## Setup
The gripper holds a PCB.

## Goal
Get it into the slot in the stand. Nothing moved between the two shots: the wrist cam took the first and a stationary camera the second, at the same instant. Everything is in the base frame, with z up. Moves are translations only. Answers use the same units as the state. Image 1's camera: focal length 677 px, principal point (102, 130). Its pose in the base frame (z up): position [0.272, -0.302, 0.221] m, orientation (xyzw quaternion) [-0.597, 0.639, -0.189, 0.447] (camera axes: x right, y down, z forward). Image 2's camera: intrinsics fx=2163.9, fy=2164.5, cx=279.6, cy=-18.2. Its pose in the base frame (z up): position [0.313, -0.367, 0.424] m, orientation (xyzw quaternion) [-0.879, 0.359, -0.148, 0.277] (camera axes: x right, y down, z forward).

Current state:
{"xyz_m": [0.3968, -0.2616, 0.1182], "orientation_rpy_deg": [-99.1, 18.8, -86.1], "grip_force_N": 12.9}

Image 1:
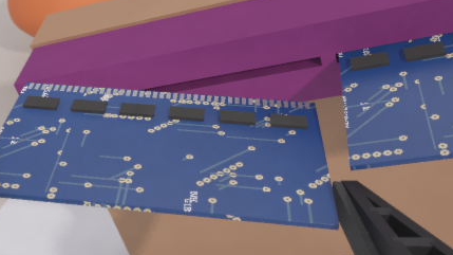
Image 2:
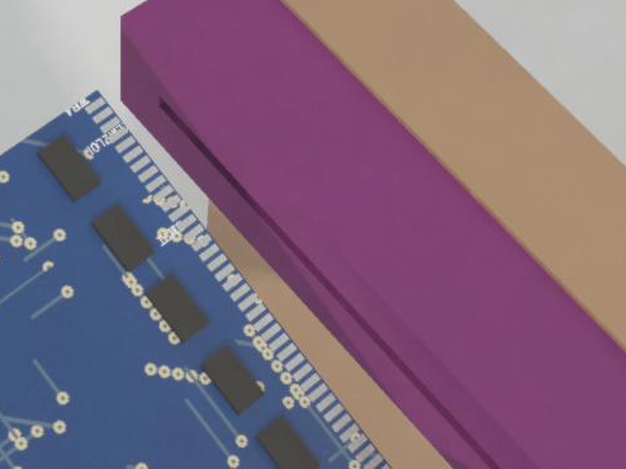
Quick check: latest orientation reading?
[-99.1, 18.8, -86.1]

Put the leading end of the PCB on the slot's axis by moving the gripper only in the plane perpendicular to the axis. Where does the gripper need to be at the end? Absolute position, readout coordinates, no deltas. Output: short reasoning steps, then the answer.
Now at [0.3968, -0.2616, 0.1182]
Move by [0.0000, -0.0003, -0.0067]
x: 0.3968 + 0.0000 = 0.3968
y: -0.2616 - 0.0003 = -0.2619
z: 0.1182 - 0.0067 = 0.1115
=> [0.3968, -0.2619, 0.1115]
